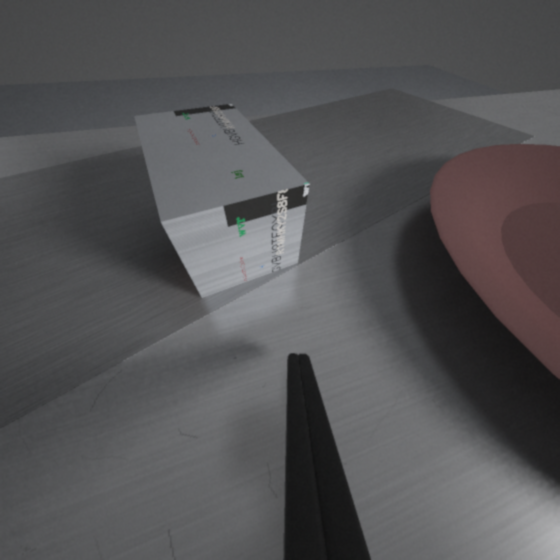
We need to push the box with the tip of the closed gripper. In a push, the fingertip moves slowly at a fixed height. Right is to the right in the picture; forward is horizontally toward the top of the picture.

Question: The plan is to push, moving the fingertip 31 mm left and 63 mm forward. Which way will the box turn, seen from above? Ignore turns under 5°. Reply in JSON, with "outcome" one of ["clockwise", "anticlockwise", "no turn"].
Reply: {"outcome": "no turn"}

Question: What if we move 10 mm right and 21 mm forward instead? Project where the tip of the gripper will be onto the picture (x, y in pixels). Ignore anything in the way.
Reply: (315, 313)
